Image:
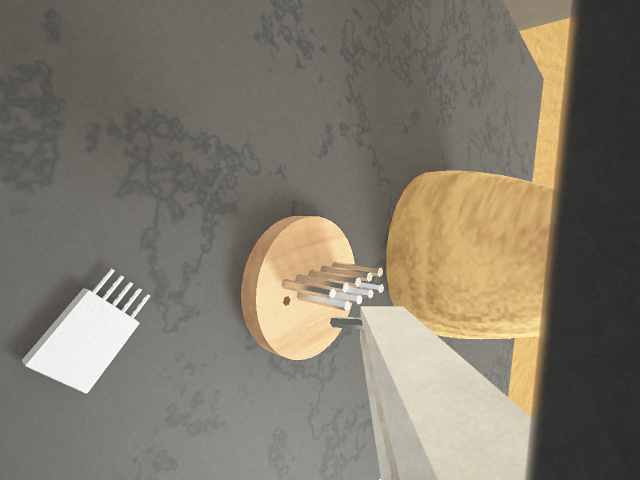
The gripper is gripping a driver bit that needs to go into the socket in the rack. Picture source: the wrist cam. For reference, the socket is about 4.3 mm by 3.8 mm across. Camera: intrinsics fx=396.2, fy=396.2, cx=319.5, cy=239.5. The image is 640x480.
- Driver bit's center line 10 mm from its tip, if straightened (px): x=355, y=327

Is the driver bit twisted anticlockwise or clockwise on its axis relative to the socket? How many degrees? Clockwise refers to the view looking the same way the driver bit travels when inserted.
Hard to tell from this view: probably between 17° clockwise and 18° anticlockwise. A closer look or another angle would help.
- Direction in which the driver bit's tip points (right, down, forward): [-0.72, 0.10, 0.68]
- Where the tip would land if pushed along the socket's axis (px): x=282, y=308

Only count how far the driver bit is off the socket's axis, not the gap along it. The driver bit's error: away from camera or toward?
Toward the camera.
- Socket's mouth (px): x=286, y=301

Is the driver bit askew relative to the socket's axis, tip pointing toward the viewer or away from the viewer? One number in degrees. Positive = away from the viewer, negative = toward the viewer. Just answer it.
4
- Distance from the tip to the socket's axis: 3 mm
